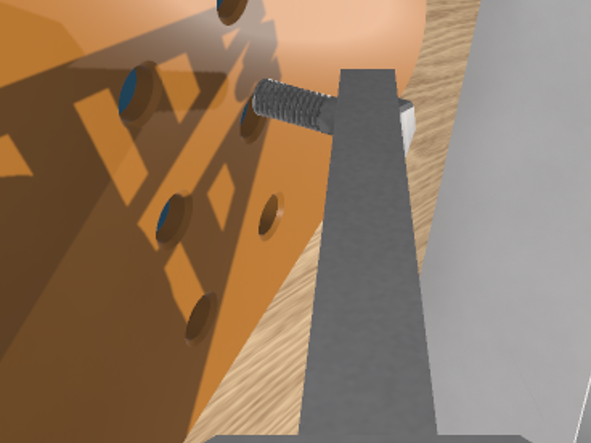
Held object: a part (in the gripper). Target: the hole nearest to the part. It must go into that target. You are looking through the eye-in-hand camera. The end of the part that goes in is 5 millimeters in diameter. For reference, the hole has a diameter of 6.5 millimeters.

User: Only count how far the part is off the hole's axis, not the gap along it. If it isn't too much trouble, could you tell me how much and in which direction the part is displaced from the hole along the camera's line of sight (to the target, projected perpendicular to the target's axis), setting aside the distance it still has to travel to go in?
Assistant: 6.3 mm toward the camera

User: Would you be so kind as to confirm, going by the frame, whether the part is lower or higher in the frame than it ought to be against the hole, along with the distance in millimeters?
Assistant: Higher, 2.9 mm
